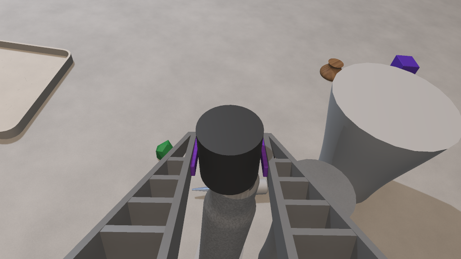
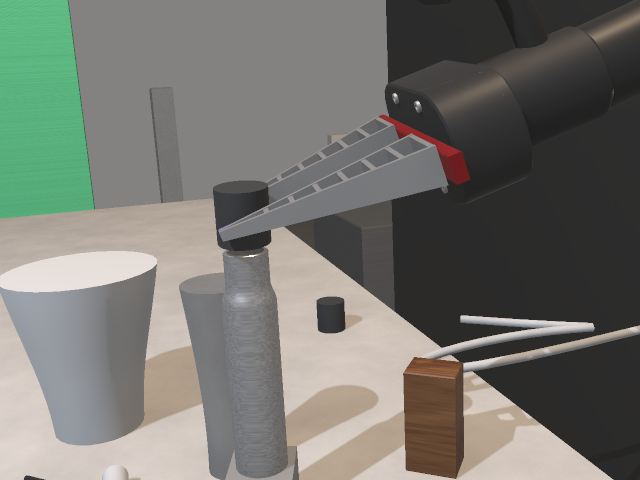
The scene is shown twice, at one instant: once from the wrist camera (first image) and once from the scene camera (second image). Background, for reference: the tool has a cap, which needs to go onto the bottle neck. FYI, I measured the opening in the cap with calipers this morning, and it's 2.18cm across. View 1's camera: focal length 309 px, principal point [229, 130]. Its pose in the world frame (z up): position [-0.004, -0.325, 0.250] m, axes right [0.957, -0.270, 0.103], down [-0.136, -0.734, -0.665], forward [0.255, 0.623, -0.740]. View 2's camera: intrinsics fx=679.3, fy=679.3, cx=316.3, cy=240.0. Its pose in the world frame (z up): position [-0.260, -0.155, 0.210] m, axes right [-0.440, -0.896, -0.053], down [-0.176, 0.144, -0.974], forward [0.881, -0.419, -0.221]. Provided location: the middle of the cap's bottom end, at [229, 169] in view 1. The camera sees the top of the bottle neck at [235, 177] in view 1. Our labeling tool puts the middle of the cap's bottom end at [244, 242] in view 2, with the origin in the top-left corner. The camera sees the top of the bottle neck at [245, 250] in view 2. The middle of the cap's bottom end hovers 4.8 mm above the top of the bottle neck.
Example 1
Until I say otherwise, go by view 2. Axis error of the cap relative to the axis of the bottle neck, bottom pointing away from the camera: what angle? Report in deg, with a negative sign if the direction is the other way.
5
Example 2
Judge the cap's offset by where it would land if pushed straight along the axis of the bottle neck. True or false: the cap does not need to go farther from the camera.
False
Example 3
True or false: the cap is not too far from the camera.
True
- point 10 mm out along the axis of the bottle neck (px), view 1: [238, 163]
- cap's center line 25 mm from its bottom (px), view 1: [229, 130]
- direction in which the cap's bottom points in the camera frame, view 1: [-0.01, 0.67, 0.74]
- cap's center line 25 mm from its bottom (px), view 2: [240, 189]
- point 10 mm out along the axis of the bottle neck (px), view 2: [243, 229]
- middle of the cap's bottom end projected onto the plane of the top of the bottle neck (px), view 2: [245, 252]
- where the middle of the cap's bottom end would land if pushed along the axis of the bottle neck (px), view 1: [228, 176]
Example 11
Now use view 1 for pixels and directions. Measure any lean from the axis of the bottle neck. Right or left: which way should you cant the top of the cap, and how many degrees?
Right, 5 degrees
